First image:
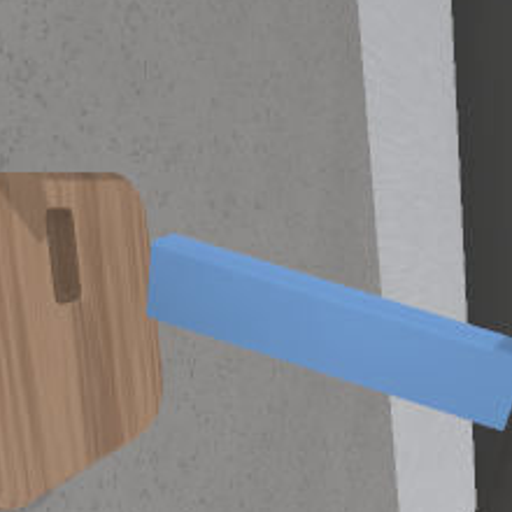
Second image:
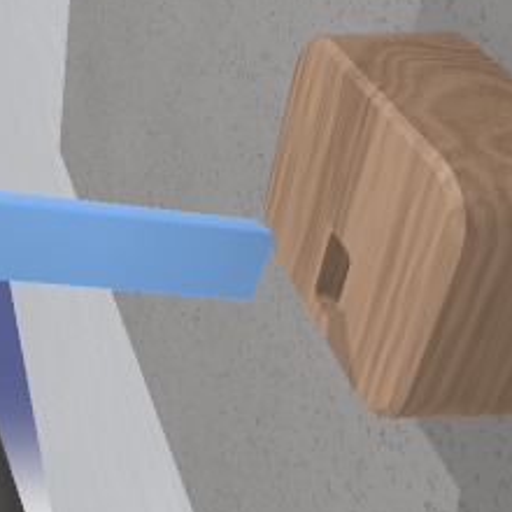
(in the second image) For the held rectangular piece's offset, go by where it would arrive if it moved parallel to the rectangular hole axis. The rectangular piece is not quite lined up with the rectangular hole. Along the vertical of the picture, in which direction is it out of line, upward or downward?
Upward
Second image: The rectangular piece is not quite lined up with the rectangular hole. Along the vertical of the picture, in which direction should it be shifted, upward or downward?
Downward
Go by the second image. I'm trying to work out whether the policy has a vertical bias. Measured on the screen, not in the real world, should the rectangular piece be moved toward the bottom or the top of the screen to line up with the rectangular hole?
Bottom
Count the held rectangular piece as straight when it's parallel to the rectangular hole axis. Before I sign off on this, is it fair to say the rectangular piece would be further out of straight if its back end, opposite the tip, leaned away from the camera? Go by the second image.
No
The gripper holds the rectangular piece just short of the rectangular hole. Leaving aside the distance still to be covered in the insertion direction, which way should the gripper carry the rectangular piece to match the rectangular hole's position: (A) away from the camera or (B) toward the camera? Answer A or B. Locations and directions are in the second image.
A
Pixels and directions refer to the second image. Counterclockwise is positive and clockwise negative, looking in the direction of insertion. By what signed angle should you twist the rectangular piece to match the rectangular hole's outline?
-12°
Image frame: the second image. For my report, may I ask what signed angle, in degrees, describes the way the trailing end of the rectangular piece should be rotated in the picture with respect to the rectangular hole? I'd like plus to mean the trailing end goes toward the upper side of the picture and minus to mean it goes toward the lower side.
-6°
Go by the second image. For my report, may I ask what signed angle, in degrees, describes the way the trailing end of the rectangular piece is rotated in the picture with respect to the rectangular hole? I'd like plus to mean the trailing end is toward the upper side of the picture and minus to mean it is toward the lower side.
+6°
